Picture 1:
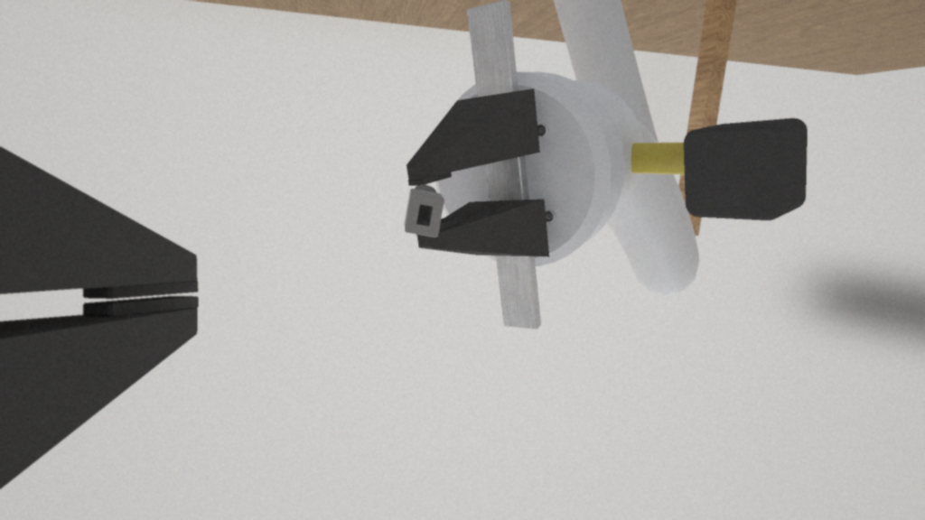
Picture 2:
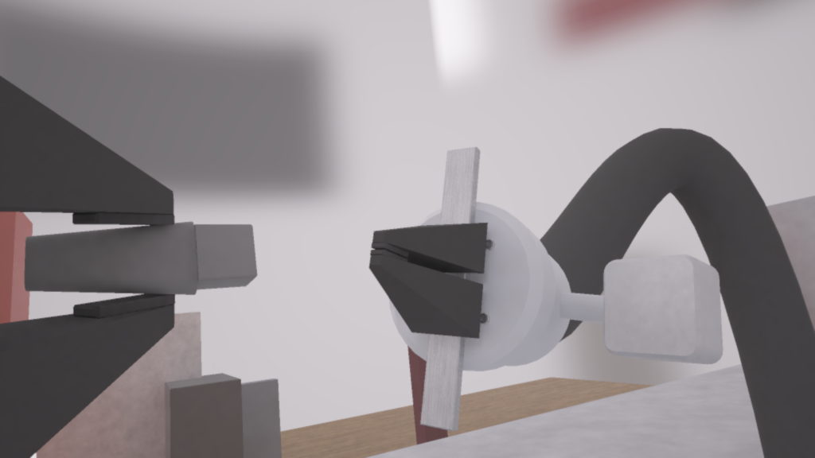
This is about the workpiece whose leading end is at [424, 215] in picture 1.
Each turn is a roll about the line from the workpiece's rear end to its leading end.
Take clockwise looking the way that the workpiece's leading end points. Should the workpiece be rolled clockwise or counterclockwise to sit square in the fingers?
clockwise
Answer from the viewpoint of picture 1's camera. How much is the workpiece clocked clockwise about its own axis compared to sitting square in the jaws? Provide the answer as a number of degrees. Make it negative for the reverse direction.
18
